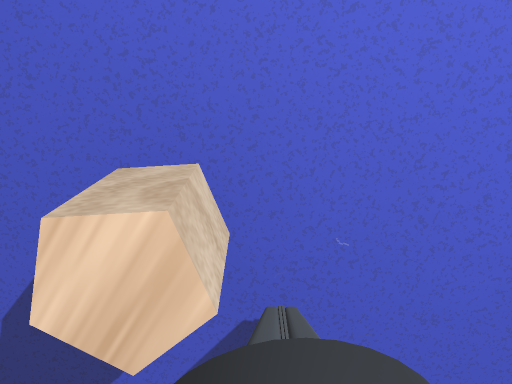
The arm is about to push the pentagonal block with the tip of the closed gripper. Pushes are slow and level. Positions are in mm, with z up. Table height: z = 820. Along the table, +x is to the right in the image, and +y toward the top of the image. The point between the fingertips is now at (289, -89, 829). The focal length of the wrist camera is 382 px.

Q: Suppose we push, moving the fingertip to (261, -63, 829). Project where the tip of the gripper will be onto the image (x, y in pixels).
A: (187, 253)

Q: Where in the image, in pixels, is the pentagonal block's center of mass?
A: (146, 247)

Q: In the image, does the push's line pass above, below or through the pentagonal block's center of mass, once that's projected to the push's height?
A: Through it

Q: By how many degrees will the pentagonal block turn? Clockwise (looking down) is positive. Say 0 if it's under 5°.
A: 0
